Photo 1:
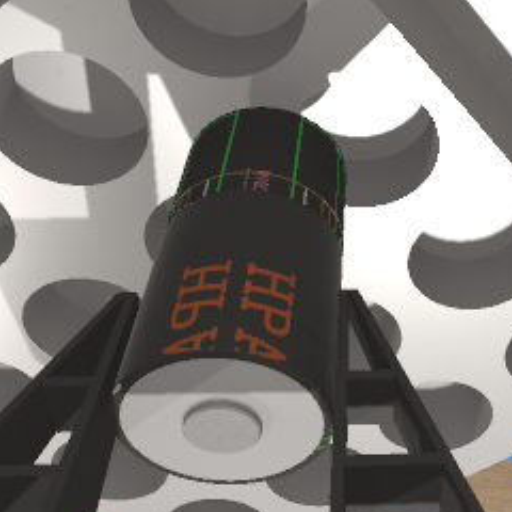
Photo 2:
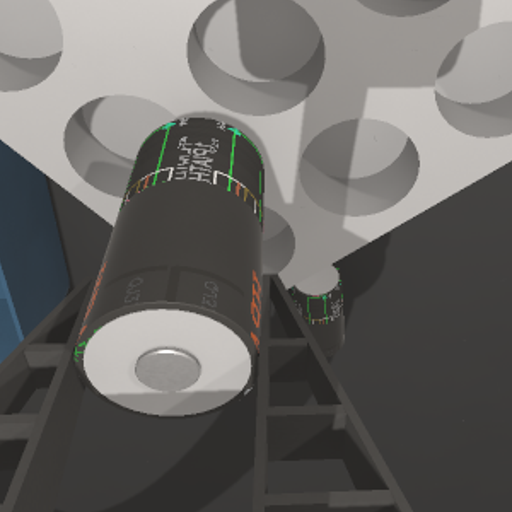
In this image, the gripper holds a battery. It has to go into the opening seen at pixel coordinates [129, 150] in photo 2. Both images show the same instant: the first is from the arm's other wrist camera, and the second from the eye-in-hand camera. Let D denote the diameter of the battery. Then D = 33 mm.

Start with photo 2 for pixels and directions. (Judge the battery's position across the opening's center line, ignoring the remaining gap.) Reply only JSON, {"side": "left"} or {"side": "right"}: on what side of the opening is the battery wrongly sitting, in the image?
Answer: {"side": "right"}
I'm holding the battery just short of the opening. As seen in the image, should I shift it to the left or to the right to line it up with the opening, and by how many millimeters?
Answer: To the left, 19.2 mm
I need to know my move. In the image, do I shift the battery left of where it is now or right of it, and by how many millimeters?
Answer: Left of it, 19.2 mm
